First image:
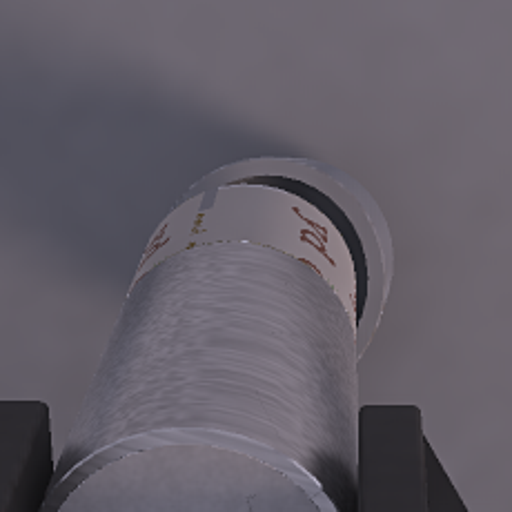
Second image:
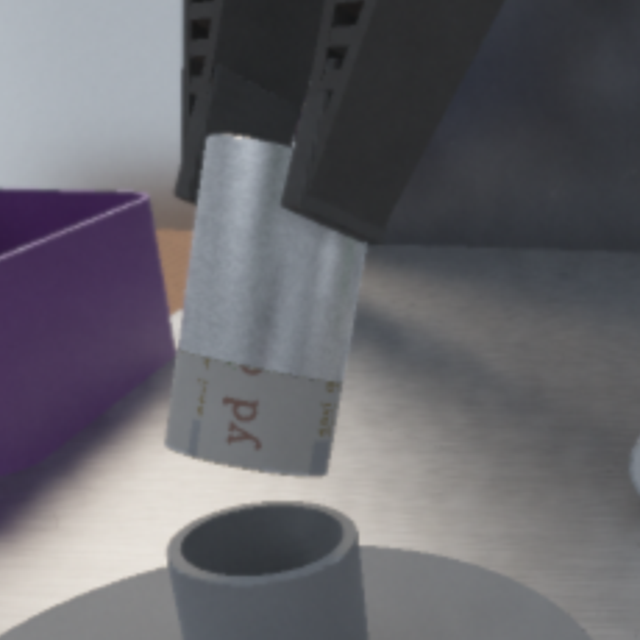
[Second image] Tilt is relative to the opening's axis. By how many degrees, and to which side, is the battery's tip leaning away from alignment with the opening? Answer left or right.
16 degrees, left
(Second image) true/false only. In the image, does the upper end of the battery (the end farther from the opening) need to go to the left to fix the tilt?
true
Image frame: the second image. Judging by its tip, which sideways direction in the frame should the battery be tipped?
Right
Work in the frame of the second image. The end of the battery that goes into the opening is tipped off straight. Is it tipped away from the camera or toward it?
toward
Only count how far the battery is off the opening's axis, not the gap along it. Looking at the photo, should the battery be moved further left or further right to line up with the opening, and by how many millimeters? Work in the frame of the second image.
Further right, 1 mm
